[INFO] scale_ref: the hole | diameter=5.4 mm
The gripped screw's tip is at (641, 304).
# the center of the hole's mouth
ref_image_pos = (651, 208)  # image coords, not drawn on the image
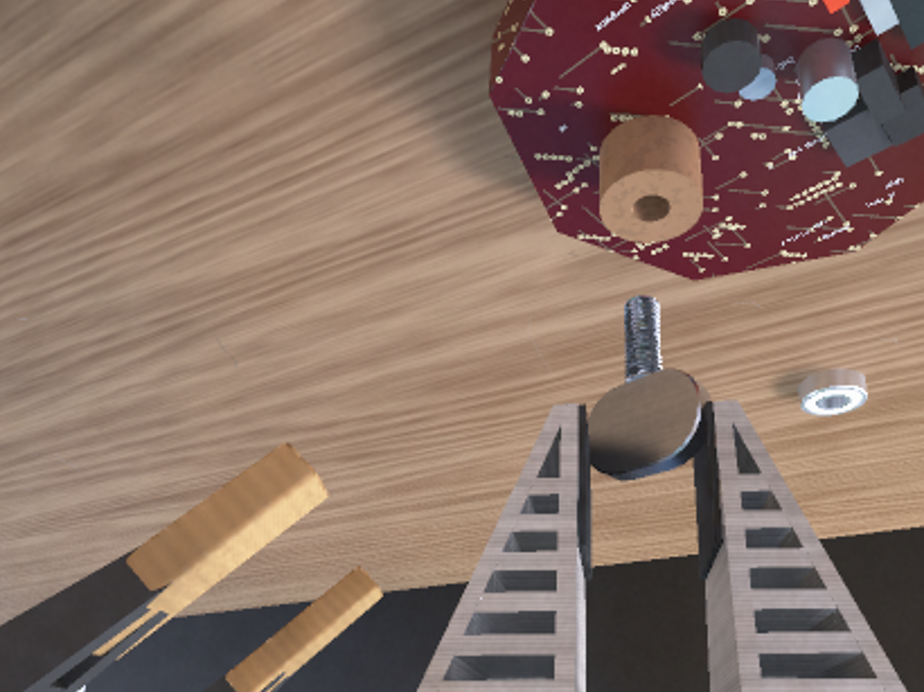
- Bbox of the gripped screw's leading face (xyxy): [624, 294, 658, 314]
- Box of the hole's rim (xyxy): [632, 195, 670, 221]
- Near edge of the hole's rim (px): (650, 195)
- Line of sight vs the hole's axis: 48.7°
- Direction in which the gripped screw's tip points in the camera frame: [0.01, -0.93, 0.36]
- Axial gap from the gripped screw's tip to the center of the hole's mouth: 14.5 mm
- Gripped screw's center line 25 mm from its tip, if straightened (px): (647, 470)
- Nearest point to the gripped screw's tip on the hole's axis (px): (654, 293)
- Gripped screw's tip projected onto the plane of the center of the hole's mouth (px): (638, 221)
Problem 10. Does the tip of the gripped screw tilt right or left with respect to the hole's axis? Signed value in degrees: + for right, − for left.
+0.5
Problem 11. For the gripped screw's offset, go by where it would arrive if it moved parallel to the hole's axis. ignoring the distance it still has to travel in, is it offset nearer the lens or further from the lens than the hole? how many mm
further from the lens, 2.4 mm
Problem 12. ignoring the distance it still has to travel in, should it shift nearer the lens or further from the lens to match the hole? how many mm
nearer the lens, 2.4 mm
